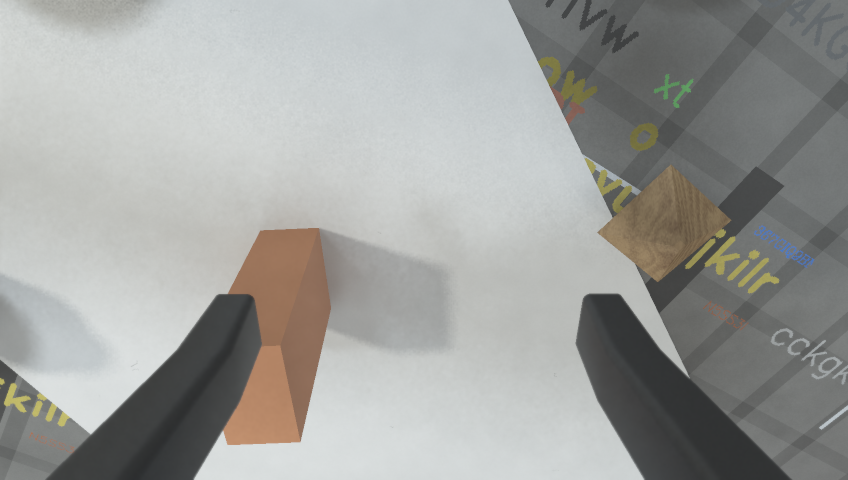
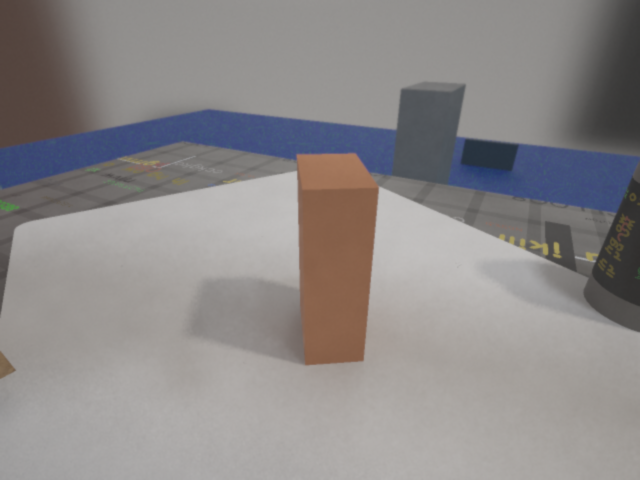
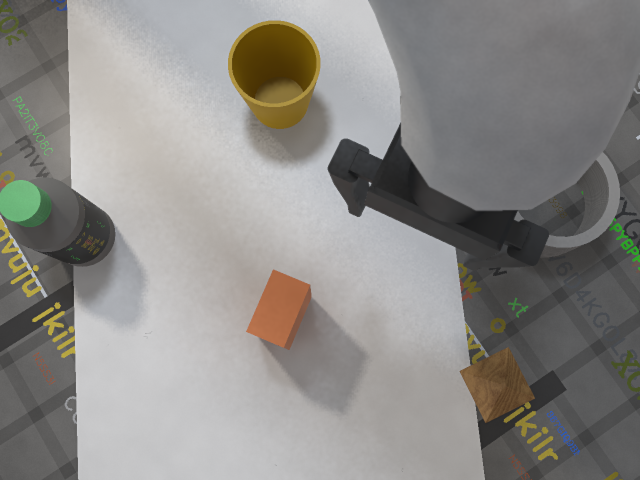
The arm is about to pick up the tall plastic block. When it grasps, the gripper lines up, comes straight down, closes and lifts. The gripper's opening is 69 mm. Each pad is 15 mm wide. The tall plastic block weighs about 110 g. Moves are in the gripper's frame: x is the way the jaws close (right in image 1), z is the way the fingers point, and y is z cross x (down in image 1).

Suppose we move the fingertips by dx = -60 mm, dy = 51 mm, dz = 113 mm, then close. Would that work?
Yes

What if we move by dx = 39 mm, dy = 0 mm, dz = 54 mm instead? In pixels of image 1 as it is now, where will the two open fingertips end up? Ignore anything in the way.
[435, 212] and [666, 212]

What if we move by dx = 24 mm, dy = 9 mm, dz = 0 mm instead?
[372, 356] and [680, 355]

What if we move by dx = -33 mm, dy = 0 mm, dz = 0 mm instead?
[102, 322] and [424, 322]

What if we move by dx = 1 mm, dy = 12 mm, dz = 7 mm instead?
[277, 347] and [569, 346]

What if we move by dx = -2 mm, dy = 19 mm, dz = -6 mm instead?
[256, 407] and [566, 407]

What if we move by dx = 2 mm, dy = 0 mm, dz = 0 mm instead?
[268, 322] and [588, 321]

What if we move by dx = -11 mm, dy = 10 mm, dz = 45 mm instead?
[264, 257] and [500, 256]
